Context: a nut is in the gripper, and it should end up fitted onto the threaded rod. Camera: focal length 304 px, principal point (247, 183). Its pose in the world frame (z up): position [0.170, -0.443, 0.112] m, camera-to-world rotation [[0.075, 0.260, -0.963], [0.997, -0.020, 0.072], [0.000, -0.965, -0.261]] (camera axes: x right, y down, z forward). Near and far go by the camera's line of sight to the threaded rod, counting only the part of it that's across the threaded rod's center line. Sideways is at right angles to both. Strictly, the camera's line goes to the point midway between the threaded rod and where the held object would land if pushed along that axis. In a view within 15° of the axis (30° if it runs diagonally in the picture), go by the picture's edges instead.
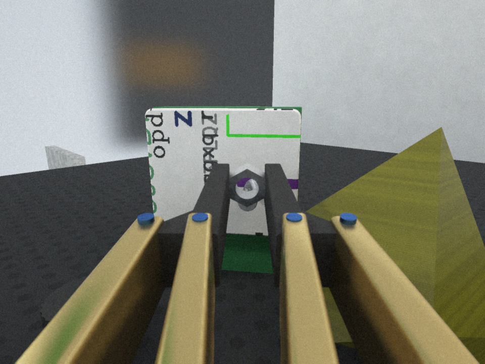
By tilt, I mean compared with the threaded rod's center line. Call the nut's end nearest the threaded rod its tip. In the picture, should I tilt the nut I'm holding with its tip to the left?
No

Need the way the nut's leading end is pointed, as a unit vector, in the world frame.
[-0.99, 0.07, 0.12]

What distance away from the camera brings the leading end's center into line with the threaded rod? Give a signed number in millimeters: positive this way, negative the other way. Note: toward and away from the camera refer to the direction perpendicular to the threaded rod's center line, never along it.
10.7

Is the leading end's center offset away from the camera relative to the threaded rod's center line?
No

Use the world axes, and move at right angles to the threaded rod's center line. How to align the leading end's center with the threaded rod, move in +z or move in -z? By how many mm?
-z, 11.5 mm

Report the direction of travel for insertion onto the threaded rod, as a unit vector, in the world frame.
[-0.98, 0.21, 0.00]
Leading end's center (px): (247, 181)
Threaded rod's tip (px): (247, 202)
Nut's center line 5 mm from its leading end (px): (247, 185)
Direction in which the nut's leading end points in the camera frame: [0.00, -0.38, 0.93]
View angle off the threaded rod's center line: 20°
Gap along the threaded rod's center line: 3.7 mm
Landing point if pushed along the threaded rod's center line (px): (248, 179)
